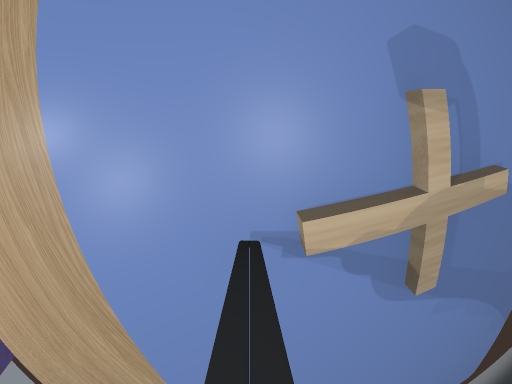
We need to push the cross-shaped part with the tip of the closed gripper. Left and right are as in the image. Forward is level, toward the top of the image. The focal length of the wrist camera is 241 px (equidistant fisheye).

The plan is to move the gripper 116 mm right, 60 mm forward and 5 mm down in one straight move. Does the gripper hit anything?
Yes.

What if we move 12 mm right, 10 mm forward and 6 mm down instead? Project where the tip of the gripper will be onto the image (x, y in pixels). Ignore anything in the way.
[274, 217]

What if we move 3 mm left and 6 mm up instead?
[242, 248]
